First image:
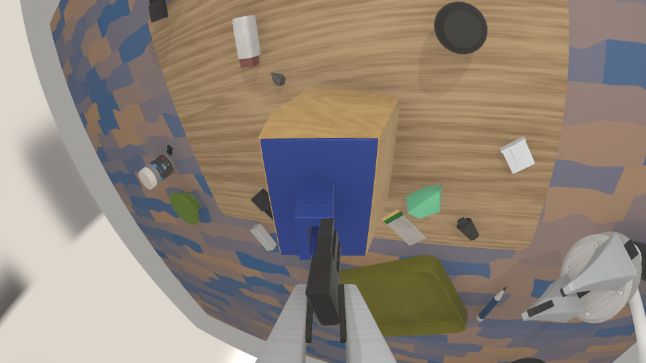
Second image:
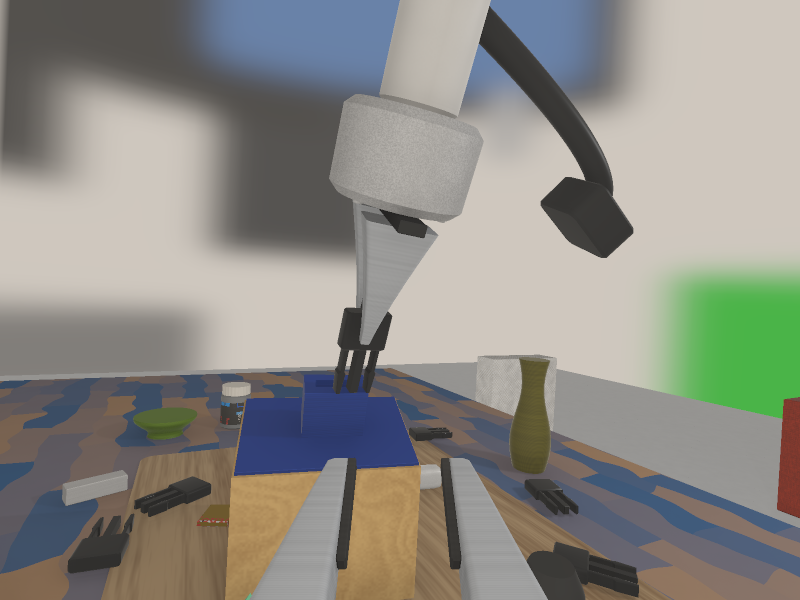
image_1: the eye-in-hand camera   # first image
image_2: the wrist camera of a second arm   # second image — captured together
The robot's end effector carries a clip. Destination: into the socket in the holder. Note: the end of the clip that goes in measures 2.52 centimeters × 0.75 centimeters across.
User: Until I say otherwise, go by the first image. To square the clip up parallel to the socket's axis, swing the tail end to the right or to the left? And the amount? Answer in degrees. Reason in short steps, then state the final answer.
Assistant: Leading end at [331, 233]
50 mm back along its center line: [324, 303]
If it were straight, that would be at [329, 309]
The difference has a component of 5.9 px to the left
At about 2.15 px/mm, that's 5.9 / 2.15 = 2.7 mm
Its tail end leans asin(2.7 / 50) = 3° that way, so its leading end points to the right
Answer: right, 3°
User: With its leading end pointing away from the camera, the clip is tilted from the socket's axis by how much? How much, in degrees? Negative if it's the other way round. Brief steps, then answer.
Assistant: Leading end at [331, 233]
50 mm back along its center line: [324, 303]
If it were straight, that would be at [329, 309]
The difference has a component of 4.7 px nearer to the camera
At about 0.98 px/mm, that's 4.7 / 0.98 = 4.8 mm
Its tail end leans asin(4.8 / 50) = 6° that way, so its leading end points further from the camera
Answer: 6
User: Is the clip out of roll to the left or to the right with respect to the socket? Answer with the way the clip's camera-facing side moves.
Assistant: left
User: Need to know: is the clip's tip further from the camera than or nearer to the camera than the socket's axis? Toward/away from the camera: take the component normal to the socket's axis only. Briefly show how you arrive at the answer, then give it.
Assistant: The first image: leading end at [331, 233], socket at [314, 240]
The second image: leading end at [351, 390], socket at [335, 383]
Let g be the gap along the axis, d the offset away from the first image's camera, and s the offset to the right in the first image
s ≈ 9.6 mm
In the first image it looks -5.2 mm out along the axis: 0.75 g + 0.66 d - 0.02 s = -5.2
In the second image it looks 10.1 mm across the axis (right is positive): -1.0 d + 0.09 s = 10.1
Solving: g = 1.5 mm, d = -9.2 mm
Answer: nearer
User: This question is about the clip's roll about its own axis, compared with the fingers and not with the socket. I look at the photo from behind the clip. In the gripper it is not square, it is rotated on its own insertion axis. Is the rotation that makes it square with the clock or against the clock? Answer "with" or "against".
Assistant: with
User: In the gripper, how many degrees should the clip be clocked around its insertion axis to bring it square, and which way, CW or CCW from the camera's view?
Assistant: 13° CW
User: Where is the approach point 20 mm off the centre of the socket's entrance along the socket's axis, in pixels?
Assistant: [313, 267]
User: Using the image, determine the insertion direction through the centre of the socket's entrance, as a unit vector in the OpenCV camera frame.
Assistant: [0.03, -0.60, 0.80]
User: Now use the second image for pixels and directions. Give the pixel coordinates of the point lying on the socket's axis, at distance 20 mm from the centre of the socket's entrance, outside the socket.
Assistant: [338, 356]
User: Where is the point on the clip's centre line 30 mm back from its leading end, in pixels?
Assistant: [360, 347]
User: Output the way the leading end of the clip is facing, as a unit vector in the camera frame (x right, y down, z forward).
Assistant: [-0.23, 0.93, 0.28]
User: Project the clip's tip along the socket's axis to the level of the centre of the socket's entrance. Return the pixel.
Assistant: [351, 392]
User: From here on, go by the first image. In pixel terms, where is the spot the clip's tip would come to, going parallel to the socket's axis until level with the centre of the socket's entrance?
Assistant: [331, 231]
